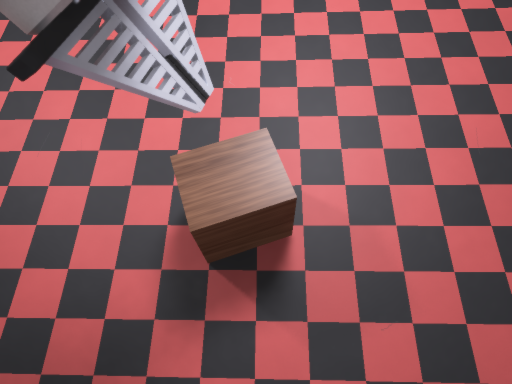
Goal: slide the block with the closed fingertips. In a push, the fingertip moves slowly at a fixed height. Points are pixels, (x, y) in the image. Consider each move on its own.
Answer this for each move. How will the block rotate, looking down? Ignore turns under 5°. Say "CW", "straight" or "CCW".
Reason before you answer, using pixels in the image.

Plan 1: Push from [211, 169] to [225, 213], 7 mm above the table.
Center of mass: [235, 198]
Looking along the push, its line passes 9 mm right of the center of mass.
Pushing on the right turns it counterclockwise.
Answer: CCW

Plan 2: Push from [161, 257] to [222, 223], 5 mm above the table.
Center of mass: [235, 198]
The line of the push goes through the center of mass.
That leaves almost no lever to turn it.
Answer: straight

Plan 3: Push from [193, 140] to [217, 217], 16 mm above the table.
Center of mass: [235, 198]
Looking along the push, its line passes 16 mm right of the center of mass.
Pushing on the right turns it counterclockwise.
Answer: CCW

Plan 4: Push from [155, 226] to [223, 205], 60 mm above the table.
Center of mass: [235, 198]
Looking along the push, its line passes 16 mm right of the center of mass.
Pushing on the right turns it counterclockwise.
Answer: CCW

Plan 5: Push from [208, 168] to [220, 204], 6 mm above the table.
Center of mass: [235, 198]
Looking along the push, its line passes 11 mm right of the center of mass.
Pushing on the right turns it counterclockwise.
Answer: CCW

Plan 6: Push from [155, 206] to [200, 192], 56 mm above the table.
Center of mass: [235, 198]
The line of the push goes through the center of mass.
That leaves almost no lever to turn it.
Answer: straight
